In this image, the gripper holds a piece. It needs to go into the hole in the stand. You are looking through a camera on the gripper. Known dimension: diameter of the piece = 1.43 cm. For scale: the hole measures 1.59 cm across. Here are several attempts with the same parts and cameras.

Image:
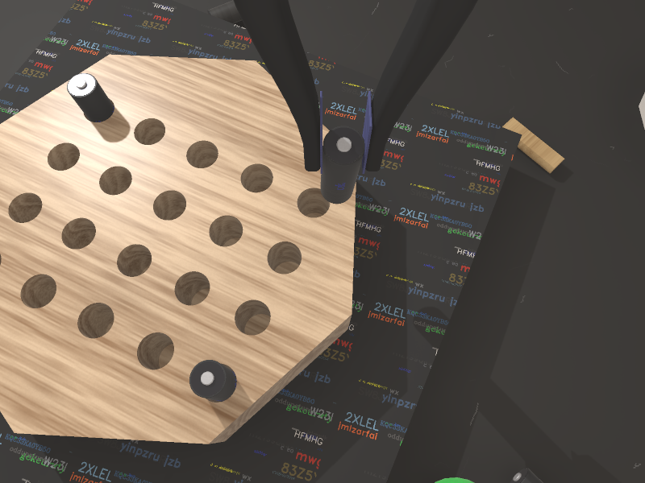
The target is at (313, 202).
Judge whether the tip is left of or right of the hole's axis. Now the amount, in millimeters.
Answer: Right, 10 mm

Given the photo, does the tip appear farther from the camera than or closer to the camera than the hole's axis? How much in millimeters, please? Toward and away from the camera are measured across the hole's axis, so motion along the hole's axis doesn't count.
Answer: Closer, 4 mm

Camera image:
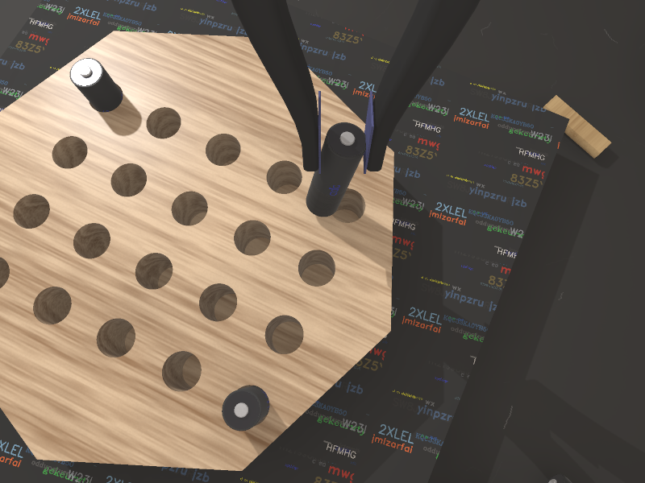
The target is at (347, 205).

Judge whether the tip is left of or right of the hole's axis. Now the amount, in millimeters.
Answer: Left, 11 mm

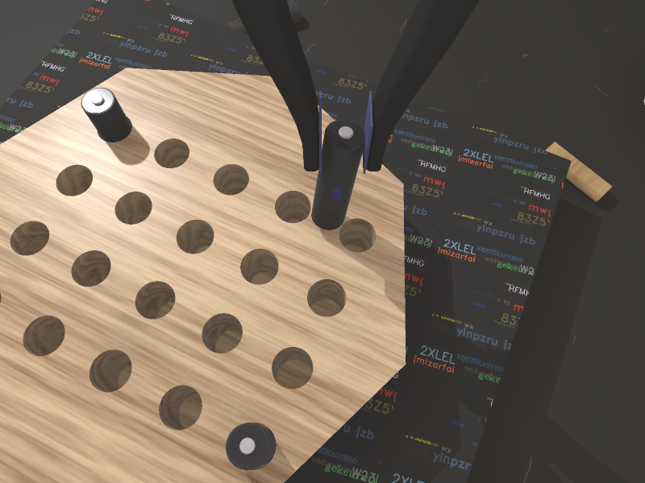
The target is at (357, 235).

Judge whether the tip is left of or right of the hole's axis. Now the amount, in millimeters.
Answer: Left, 14 mm

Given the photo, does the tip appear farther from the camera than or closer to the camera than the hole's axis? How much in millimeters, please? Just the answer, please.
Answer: Farther, 5 mm

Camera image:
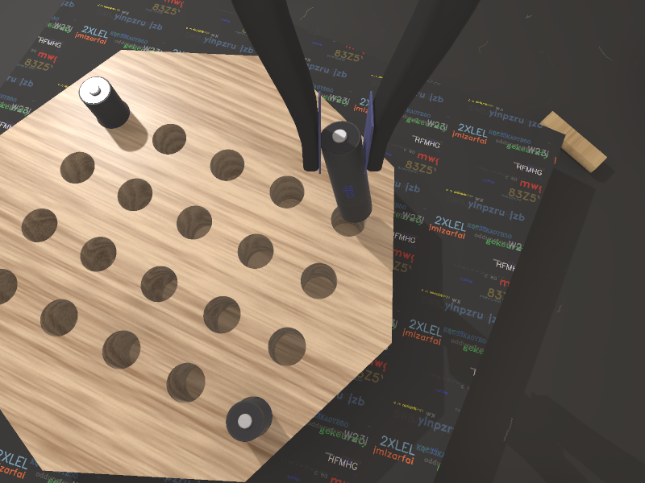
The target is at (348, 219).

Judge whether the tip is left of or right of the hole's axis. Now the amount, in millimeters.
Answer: Right, 2 mm

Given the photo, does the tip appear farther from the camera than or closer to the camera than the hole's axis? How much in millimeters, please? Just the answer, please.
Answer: Farther, 2 mm

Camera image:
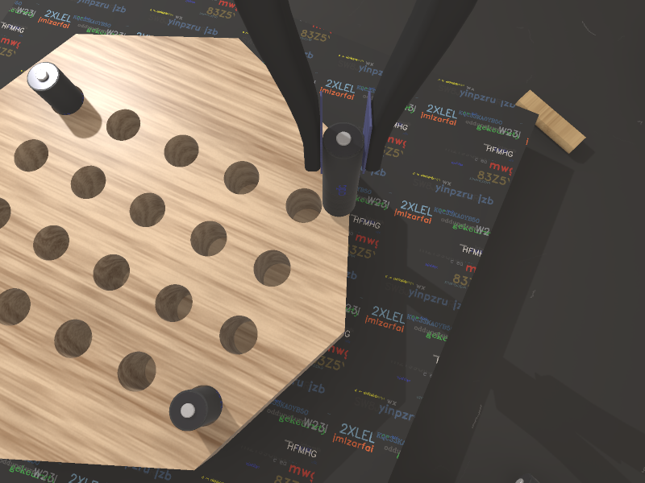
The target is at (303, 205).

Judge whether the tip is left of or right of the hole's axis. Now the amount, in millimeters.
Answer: Right, 15 mm

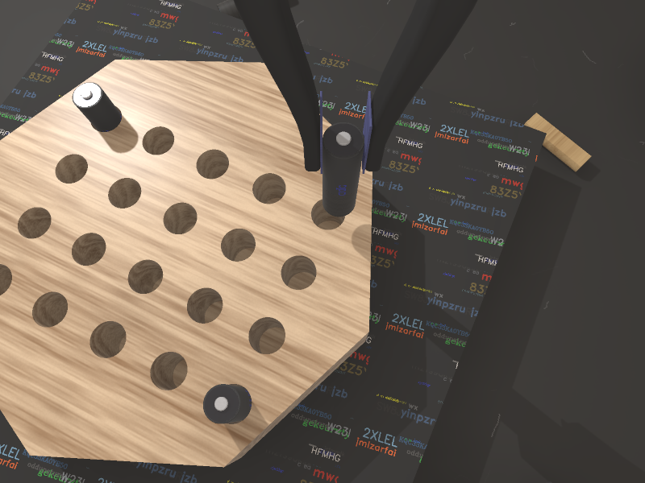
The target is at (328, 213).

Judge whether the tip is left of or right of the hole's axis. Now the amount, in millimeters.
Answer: Right, 5 mm

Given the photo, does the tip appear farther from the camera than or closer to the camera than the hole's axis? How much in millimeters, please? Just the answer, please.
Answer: Closer, 1 mm

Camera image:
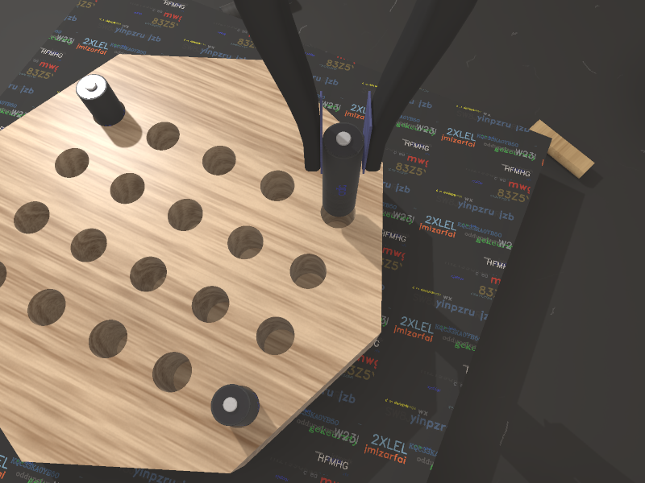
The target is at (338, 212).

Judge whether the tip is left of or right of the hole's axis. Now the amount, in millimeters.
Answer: 0 mm

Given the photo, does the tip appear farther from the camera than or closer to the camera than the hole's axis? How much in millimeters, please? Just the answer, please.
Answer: 0 mm

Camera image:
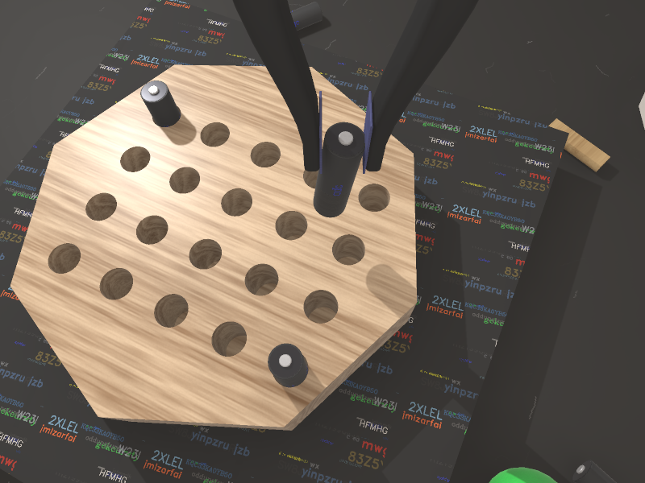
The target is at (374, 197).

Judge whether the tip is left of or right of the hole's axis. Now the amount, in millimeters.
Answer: Left, 20 mm

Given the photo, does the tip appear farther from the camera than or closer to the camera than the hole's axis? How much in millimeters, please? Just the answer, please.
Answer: Closer, 19 mm
